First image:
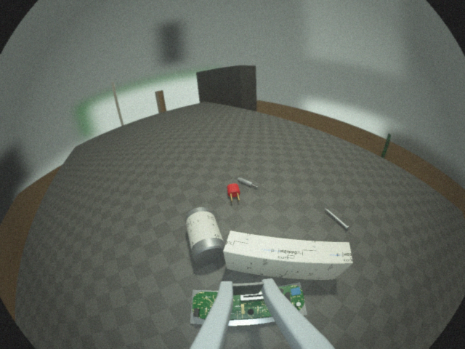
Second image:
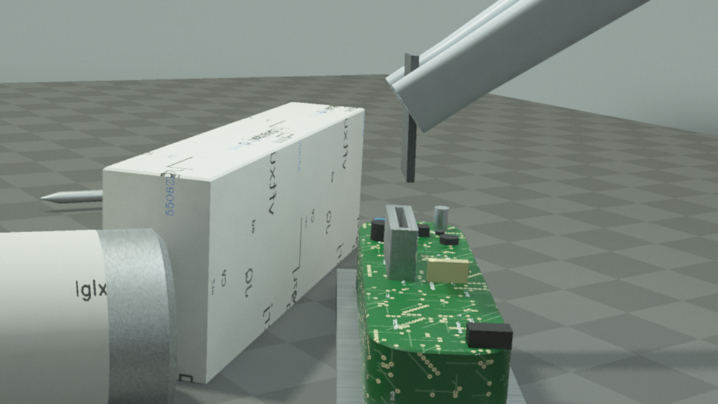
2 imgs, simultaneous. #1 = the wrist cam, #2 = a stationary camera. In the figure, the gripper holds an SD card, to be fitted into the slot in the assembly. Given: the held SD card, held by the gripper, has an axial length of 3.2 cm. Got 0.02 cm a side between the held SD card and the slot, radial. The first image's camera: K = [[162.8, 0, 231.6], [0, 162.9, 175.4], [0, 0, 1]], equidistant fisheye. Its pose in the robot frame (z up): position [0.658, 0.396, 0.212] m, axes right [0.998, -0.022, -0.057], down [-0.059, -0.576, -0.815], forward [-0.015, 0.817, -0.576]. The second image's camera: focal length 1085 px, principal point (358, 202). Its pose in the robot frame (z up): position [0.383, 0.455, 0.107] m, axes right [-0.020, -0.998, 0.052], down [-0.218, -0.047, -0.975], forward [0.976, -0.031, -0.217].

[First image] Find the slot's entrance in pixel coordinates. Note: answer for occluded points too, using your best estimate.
(255, 295)
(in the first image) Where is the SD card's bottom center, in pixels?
(245, 294)
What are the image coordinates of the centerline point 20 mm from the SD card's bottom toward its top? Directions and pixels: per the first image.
(247, 288)
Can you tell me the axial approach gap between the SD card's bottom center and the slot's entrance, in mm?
13.4
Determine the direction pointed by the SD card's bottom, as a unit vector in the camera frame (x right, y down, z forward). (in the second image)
[-0.03, 0.99, 0.16]
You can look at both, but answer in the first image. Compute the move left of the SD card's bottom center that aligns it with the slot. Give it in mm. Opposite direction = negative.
-10.0
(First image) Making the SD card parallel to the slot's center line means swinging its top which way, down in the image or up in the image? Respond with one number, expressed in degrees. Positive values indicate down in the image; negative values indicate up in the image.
1
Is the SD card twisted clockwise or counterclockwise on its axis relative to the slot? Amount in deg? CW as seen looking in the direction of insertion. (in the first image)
0°
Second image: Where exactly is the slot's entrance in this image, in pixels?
(401, 217)
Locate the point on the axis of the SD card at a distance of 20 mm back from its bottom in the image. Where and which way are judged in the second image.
(410, 100)
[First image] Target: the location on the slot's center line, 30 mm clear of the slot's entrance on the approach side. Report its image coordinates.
(257, 288)
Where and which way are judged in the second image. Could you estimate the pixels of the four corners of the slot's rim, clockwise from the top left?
(394, 207), (403, 207), (408, 228), (399, 227)
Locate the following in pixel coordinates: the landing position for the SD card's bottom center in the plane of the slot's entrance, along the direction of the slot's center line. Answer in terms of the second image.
(404, 225)
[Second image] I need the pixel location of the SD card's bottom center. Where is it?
(407, 176)
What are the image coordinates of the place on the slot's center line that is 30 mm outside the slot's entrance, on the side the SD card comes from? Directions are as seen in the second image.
(408, 108)
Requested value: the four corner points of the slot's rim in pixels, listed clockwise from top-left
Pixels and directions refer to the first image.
(243, 295), (267, 293), (267, 295), (243, 297)
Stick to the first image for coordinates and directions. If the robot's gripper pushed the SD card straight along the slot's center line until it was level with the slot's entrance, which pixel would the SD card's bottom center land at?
(245, 296)
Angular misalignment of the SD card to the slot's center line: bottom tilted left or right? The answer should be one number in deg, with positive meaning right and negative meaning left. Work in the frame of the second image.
1
